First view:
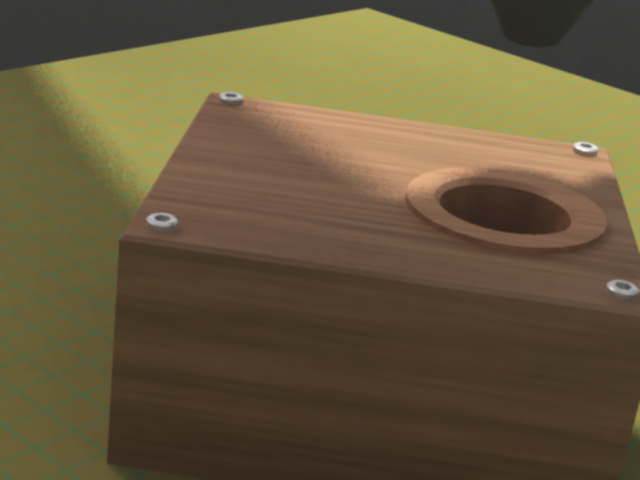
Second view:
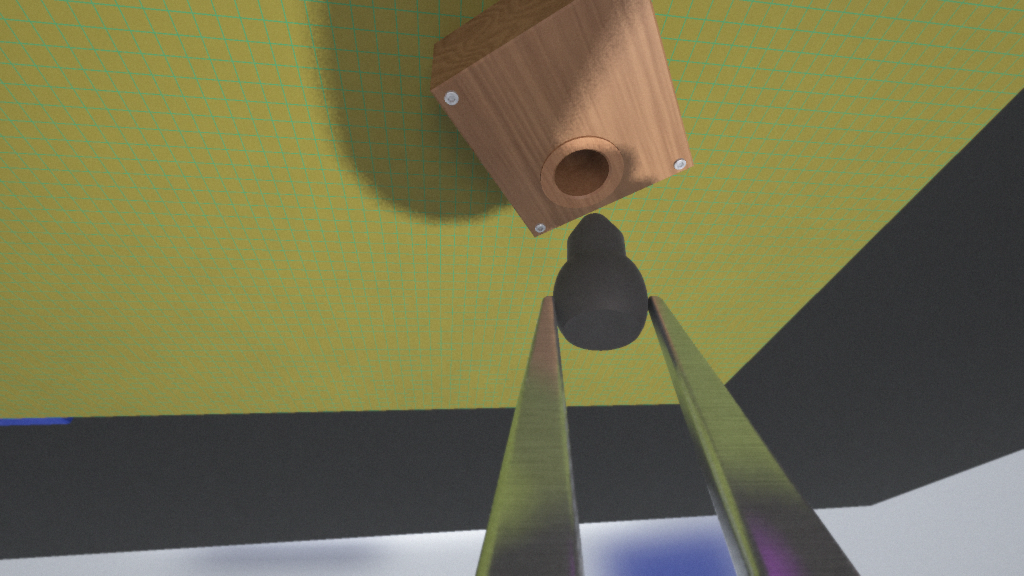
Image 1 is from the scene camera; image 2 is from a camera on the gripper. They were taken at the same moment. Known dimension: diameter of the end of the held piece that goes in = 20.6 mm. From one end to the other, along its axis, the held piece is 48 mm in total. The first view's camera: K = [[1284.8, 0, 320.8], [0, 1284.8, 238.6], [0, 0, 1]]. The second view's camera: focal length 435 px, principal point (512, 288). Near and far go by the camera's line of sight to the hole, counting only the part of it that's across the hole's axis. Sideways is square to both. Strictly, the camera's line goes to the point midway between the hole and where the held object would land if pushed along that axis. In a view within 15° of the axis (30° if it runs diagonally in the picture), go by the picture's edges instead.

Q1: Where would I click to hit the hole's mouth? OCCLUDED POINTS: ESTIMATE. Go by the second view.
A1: (582, 175)

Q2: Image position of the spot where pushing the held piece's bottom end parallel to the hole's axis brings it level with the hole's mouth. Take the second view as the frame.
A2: (579, 174)

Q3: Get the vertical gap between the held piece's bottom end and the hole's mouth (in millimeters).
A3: 31

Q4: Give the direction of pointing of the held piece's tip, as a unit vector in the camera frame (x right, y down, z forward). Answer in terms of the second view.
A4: [0.07, -0.79, 0.61]

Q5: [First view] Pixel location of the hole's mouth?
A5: (506, 204)

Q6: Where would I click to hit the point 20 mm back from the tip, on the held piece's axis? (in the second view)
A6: (596, 262)

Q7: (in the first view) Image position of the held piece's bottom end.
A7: (532, 34)

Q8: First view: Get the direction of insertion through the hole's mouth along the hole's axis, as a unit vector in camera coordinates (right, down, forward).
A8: [-0.11, 0.91, 0.41]

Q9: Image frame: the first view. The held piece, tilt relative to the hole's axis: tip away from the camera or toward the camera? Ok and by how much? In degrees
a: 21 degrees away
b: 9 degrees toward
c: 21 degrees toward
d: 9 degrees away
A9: d

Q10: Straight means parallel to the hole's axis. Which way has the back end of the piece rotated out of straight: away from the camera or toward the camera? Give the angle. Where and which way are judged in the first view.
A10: Toward the camera, 9°

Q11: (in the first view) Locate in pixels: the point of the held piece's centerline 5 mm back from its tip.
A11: (536, 6)

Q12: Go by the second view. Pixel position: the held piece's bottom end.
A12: (593, 223)

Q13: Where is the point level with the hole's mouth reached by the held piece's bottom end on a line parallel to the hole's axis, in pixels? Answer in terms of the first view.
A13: (500, 205)

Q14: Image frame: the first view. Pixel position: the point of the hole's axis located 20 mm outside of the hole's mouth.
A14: (526, 97)

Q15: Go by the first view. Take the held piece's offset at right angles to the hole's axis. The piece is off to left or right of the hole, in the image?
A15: Left
